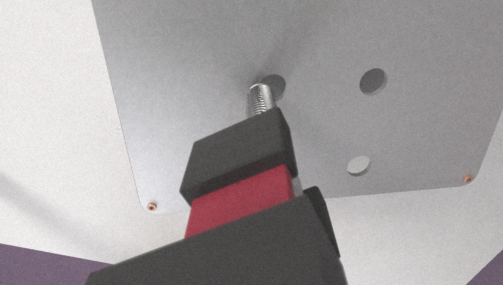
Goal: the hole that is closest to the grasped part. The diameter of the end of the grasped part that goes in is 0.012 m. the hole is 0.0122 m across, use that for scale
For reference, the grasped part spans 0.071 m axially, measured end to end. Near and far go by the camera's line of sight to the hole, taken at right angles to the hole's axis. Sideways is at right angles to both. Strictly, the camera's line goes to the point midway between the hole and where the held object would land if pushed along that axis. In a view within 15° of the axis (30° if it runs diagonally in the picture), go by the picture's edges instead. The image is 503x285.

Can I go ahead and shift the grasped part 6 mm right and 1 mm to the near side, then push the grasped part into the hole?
No. Tilt the grasped part's back end 6.0° right and 3.1° to the far side, pivoting on its tip. Then make that move, and push it straight in.
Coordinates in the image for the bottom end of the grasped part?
[261, 96]
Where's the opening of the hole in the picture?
[272, 88]
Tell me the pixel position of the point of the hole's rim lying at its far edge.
[277, 100]
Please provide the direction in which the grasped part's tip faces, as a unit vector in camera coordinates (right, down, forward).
[0.01, -0.50, 0.87]
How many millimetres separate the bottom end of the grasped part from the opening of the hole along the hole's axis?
1 mm
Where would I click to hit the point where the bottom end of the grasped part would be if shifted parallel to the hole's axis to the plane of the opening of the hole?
[260, 95]
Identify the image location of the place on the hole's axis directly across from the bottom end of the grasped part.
[273, 89]
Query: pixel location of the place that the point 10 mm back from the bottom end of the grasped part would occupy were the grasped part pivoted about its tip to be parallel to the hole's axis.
[264, 106]
